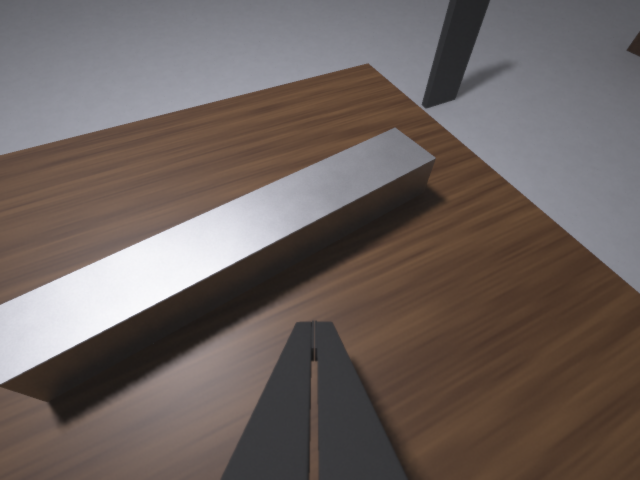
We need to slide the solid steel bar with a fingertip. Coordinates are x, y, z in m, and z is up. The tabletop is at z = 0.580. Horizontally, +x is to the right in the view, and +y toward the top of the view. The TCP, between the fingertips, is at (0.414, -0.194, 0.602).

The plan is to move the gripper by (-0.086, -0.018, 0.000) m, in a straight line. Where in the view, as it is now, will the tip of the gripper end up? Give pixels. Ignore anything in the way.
(101, 368)

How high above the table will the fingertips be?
0.022 m

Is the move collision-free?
Yes

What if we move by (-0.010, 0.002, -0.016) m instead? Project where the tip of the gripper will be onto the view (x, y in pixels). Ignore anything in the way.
(293, 334)
